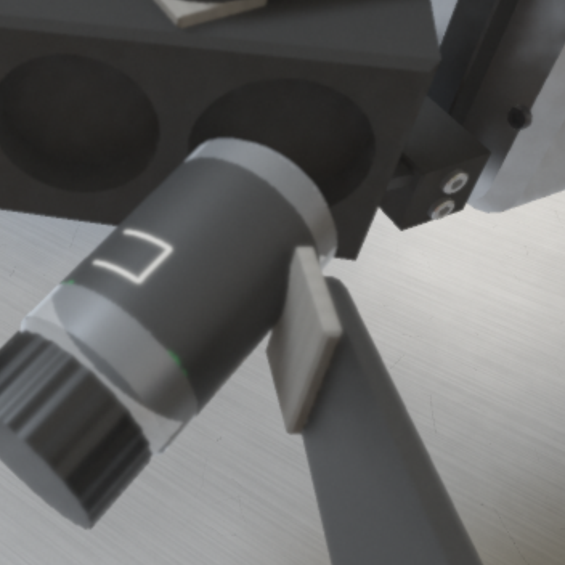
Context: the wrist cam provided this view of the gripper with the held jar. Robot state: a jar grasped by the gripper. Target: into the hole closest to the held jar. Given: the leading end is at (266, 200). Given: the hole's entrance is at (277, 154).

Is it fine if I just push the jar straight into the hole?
Not yet. Swing the jar's rear end 32° right and 5° towards the camera, pivoting on its leading end. Move the jar 0.0014 m right and 0.0016 m away from the camera. Then guide it straight in.

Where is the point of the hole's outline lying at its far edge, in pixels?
(274, 218)

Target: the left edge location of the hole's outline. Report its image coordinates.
(186, 153)

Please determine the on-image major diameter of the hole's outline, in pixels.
189 px

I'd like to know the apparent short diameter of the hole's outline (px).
140 px

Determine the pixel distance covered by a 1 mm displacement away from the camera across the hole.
4.7

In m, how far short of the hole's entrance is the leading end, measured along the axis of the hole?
0.0129 m

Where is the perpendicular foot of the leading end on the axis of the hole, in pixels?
(275, 208)

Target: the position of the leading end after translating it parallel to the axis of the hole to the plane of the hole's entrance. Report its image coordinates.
(269, 146)
